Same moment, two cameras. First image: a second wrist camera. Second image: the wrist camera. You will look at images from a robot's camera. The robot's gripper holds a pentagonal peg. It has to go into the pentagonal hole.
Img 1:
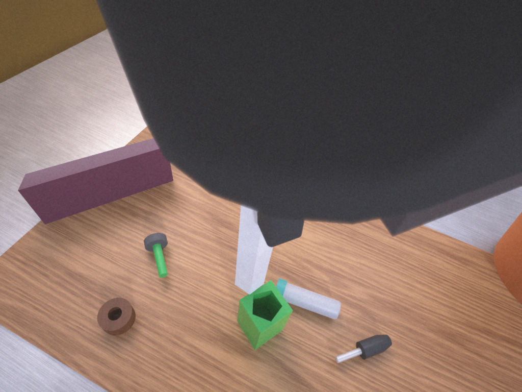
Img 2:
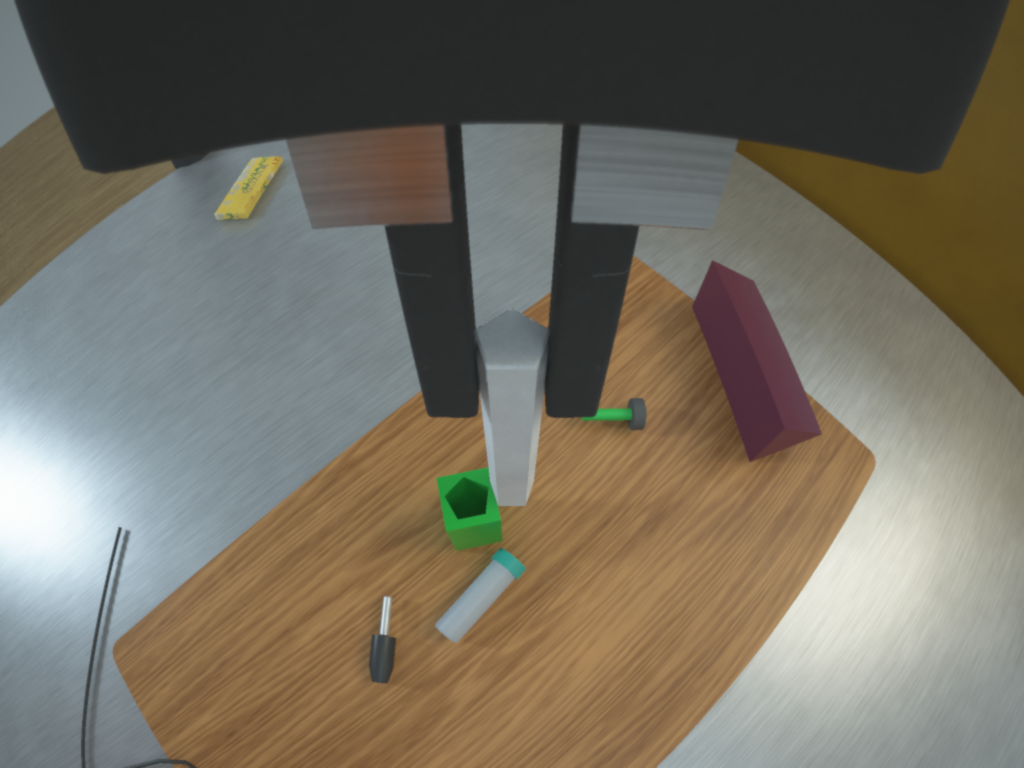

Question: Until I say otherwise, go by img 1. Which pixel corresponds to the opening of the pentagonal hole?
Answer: [266, 305]

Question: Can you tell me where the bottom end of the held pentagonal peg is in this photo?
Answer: [249, 280]

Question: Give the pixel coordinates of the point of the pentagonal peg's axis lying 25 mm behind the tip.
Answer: [252, 261]

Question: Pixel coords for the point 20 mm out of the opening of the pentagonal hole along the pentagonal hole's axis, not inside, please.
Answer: [270, 292]

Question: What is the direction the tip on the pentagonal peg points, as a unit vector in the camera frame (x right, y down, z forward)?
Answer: [-0.10, 0.62, 0.78]

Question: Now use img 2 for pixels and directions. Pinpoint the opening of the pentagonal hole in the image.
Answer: [467, 498]

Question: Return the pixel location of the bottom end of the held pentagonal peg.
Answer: [511, 488]

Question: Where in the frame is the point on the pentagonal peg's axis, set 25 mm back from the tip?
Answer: [511, 466]

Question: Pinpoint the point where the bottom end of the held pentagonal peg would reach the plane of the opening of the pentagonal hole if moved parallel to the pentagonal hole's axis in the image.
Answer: [511, 488]

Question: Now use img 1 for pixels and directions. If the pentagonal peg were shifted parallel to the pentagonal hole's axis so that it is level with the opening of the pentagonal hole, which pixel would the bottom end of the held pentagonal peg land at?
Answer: [249, 280]

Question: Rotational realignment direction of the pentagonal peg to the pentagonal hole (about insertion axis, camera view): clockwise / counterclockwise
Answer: counterclockwise

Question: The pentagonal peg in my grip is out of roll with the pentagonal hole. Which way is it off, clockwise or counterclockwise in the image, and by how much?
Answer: Clockwise, by 13°.

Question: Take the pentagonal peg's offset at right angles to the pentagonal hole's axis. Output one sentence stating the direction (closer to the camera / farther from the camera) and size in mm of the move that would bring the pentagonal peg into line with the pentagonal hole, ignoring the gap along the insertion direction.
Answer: Move it 12.0 mm closer to the camera.

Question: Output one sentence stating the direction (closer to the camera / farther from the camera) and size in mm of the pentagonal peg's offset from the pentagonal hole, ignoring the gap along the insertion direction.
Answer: The pentagonal peg is 12.0 mm farther from the camera.
